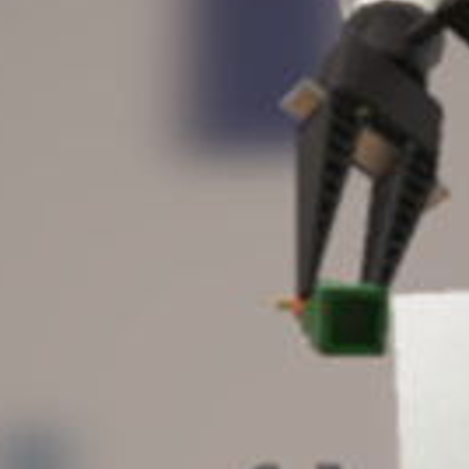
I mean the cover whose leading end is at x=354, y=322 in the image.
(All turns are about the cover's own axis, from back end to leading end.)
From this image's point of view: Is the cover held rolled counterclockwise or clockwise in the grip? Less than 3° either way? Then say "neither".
counterclockwise
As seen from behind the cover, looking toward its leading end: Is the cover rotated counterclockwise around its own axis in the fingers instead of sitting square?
no
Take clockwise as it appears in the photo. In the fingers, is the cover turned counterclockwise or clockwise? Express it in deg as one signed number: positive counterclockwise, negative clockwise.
32
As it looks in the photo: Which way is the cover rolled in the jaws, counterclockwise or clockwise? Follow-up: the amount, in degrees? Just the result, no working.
counterclockwise, 32°
